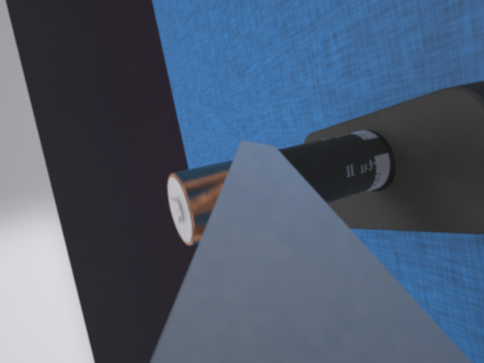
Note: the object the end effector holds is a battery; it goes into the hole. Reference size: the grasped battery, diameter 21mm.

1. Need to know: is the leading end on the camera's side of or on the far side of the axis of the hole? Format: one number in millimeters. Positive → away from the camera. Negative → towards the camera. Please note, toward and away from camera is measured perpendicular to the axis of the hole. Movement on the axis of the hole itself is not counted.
-0.7
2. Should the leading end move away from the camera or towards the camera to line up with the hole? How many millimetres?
0.7 mm away
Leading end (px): x=367, y=159
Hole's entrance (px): x=371, y=161
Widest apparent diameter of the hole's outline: 62 px
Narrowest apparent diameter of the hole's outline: 44 px
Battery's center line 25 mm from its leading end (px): x=309, y=175
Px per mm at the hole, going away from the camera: 2.0
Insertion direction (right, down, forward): [0.89, -0.22, 0.40]
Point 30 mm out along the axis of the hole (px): x=301, y=179
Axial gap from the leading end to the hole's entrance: 2.1 mm
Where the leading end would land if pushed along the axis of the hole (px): x=371, y=158
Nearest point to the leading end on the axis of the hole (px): x=366, y=162
